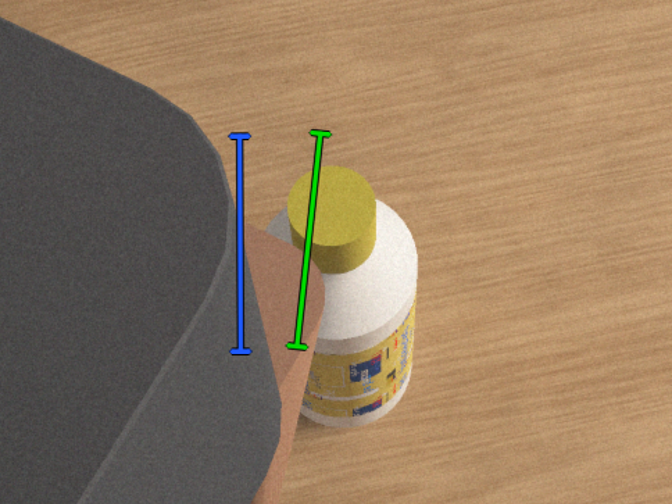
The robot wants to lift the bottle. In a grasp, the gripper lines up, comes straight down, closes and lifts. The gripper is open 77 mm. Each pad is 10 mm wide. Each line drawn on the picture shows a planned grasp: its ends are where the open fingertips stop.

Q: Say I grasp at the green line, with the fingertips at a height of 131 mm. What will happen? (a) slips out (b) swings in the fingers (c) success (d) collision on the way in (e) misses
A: c
